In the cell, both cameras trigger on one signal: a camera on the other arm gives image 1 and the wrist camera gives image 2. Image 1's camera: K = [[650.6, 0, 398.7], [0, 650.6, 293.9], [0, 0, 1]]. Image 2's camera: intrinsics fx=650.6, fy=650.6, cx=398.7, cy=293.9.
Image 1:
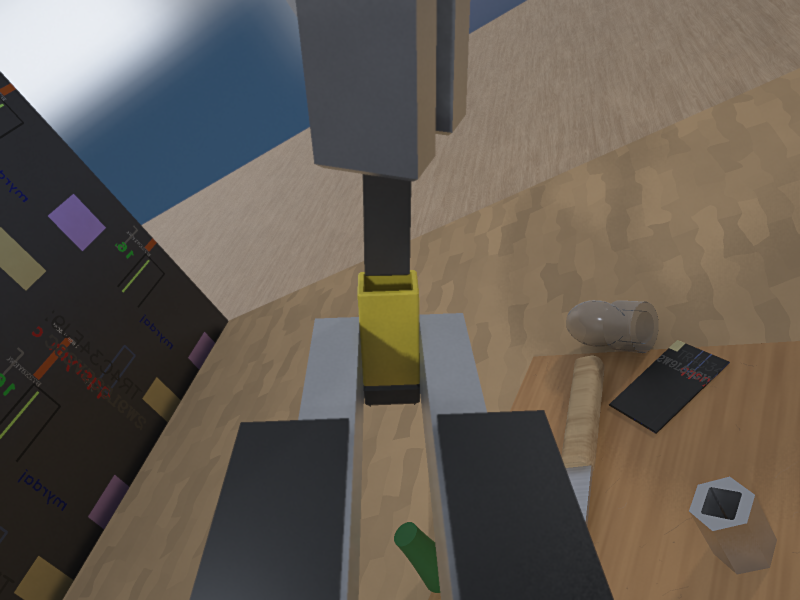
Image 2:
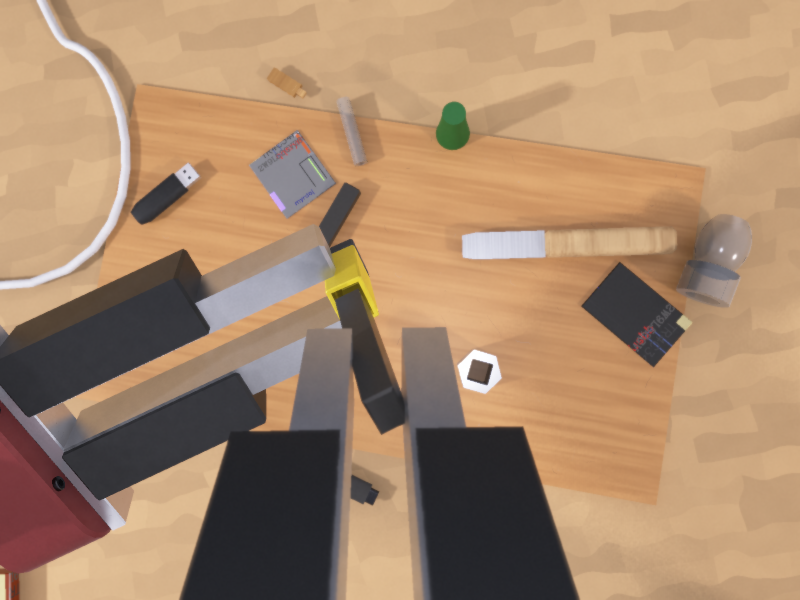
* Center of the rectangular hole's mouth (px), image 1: (387, 281)
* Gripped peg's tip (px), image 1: (386, 270)
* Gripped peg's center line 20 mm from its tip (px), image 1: (386, 195)
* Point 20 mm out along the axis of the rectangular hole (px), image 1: (385, 210)
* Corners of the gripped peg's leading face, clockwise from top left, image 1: (366, 264), (405, 263), (406, 275), (367, 276)
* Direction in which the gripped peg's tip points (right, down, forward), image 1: [-0.01, 0.88, 0.47]
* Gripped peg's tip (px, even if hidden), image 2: (354, 307)
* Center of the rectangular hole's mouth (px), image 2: (352, 303)
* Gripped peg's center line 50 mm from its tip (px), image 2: (382, 395)
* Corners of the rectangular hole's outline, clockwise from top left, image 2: (330, 293), (358, 281), (374, 313), (347, 325)
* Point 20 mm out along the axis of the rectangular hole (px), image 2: (358, 332)
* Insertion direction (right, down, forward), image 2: [-0.14, -0.41, 0.90]
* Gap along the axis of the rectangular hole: 3.4 mm
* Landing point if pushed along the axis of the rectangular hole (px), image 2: (353, 302)
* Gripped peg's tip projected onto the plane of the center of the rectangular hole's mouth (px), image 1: (387, 281)

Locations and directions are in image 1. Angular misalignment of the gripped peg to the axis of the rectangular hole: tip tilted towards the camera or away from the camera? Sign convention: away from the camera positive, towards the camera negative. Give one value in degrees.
-2.9

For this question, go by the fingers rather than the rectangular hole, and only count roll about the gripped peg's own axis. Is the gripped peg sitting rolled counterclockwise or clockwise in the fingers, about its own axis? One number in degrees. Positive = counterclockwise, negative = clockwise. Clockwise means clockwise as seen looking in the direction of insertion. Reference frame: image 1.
24.3

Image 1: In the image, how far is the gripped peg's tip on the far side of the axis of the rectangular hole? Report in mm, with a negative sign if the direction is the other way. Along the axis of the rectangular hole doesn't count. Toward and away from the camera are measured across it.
0.2

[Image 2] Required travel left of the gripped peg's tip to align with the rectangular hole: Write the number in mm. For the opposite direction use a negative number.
0.2

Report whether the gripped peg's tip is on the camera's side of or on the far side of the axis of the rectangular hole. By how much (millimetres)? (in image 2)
Camera's side, 0.3 mm

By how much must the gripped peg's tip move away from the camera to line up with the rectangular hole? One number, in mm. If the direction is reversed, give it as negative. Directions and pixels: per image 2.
0.3
